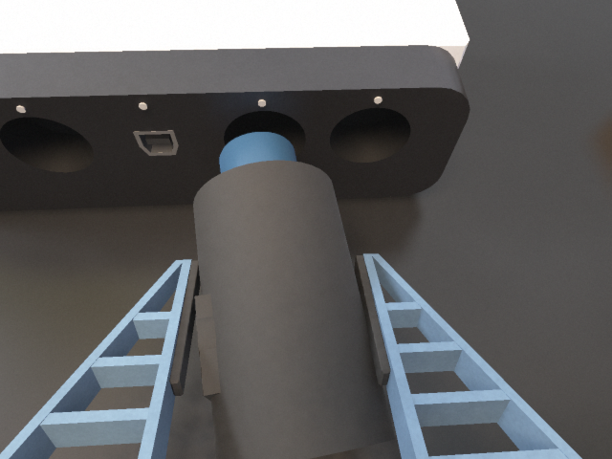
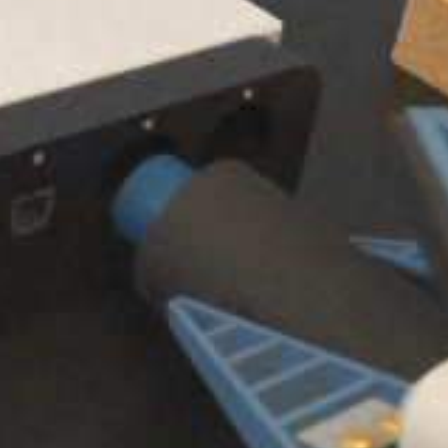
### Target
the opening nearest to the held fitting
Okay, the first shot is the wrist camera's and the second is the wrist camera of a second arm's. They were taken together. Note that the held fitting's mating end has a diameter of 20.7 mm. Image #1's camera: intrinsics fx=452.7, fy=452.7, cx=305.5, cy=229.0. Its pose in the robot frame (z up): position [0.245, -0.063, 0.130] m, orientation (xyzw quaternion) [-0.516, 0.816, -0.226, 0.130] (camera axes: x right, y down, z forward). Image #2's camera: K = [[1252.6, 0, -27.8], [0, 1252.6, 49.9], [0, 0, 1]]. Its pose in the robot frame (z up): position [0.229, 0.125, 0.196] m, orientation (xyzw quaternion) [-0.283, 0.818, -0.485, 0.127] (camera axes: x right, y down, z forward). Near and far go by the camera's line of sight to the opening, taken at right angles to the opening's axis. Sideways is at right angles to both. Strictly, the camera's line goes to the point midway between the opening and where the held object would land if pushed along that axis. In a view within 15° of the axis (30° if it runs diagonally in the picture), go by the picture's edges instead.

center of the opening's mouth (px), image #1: (265, 140)
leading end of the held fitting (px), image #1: (256, 154)
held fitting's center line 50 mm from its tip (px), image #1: (287, 334)
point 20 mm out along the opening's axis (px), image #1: (266, 200)
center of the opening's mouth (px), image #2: (139, 176)
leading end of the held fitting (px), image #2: (144, 191)
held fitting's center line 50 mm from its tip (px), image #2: (322, 331)
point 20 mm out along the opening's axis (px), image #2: (197, 225)
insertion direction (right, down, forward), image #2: [-0.52, -0.45, 0.72]
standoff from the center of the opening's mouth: 4.7 mm
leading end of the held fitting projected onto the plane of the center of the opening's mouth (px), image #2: (131, 180)
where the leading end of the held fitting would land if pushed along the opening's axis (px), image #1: (256, 141)
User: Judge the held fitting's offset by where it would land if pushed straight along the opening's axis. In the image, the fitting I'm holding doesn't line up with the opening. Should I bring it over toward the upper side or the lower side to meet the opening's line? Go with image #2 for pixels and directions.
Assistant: upper
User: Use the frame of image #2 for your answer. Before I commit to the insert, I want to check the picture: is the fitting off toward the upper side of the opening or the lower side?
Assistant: It's off toward the lower side in the picture.
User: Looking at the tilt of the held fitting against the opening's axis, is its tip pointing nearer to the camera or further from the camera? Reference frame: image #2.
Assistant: nearer
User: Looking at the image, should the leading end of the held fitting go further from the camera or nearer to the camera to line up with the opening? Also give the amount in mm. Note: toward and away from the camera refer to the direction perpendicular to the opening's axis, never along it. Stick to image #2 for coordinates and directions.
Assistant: further, 1.4 mm
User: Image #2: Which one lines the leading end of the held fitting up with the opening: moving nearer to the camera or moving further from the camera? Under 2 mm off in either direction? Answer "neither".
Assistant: neither
